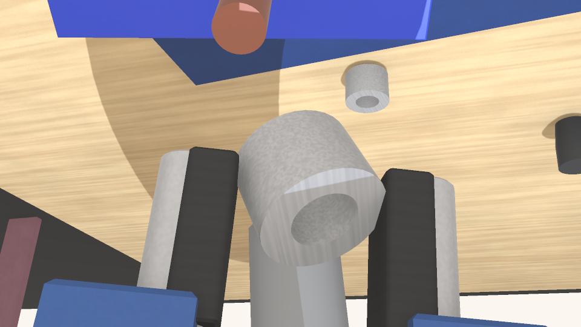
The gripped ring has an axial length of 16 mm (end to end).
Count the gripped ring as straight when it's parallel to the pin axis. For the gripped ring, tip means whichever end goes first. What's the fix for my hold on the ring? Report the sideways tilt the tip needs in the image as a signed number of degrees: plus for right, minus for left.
22°
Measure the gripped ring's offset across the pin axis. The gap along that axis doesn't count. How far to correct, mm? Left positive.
14 mm
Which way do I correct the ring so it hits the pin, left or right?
left
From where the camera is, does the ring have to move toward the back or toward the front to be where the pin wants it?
front
